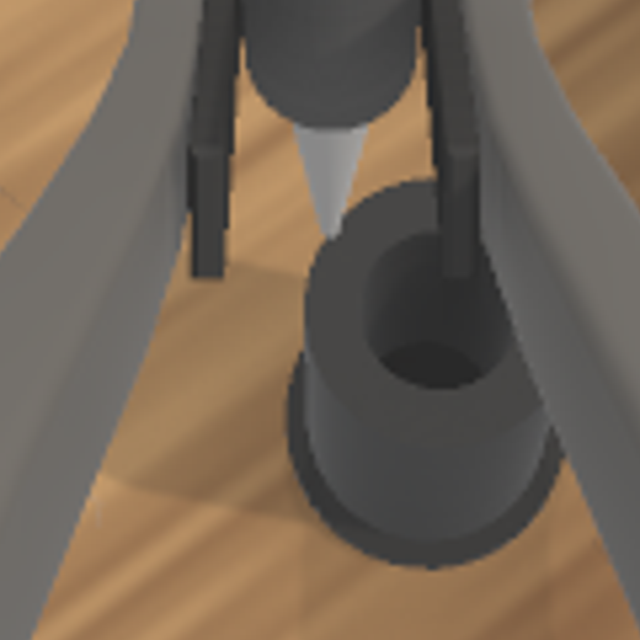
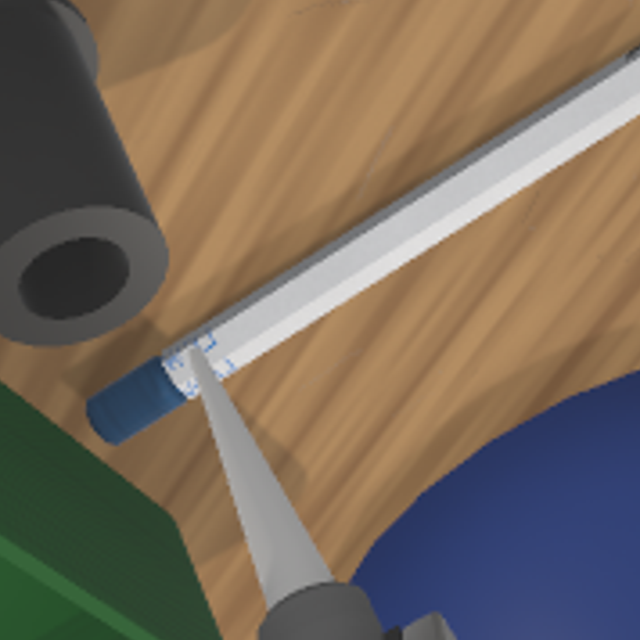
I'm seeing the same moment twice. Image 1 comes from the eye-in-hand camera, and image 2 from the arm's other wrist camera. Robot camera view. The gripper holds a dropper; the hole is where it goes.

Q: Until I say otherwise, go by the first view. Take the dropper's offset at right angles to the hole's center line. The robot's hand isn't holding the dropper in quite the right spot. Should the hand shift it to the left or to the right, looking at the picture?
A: It should shift it to the right.
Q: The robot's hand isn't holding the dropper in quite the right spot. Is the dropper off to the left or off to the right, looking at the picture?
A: It's off to the left.
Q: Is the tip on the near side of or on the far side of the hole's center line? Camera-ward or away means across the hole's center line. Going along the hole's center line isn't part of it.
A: Far side
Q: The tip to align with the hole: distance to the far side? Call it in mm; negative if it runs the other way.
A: -1.1
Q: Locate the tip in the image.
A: (329, 228)
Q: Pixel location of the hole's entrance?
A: (439, 309)
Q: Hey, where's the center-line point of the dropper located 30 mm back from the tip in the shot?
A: (330, 74)
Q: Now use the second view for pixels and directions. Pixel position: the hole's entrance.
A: (74, 279)
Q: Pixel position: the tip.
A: (194, 350)
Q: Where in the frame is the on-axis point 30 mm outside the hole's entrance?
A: (157, 488)
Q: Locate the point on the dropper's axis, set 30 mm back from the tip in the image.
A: (295, 582)
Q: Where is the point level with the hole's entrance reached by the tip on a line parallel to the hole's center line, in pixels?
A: (149, 246)
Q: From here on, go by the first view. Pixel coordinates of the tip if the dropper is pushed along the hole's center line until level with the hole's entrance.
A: (329, 288)
